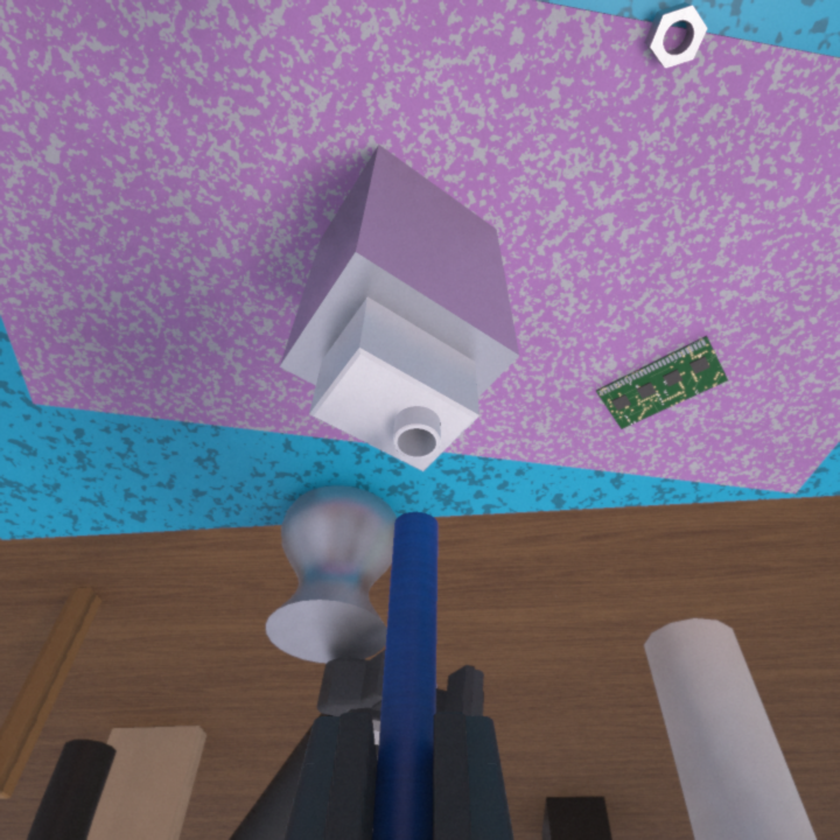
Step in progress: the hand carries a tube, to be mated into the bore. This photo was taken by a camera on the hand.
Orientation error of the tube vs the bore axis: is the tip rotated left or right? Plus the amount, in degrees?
Right, 1°

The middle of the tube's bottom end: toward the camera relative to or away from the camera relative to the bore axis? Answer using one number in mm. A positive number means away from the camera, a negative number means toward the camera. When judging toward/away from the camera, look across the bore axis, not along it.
0.6

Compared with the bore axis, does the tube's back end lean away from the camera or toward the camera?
Away

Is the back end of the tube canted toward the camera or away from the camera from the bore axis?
Away

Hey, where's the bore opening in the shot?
[416, 442]

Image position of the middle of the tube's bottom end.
[416, 524]

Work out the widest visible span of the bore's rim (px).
39 px

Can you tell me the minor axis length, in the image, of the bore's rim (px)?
28 px

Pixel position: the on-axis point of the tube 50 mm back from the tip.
[406, 745]

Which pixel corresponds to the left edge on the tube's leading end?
[394, 523]

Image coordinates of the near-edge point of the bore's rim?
[417, 428]

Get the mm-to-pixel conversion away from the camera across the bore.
2.6

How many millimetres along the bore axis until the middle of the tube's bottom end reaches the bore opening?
28.6 mm

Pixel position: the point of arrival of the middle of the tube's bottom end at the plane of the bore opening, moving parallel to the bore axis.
[418, 444]
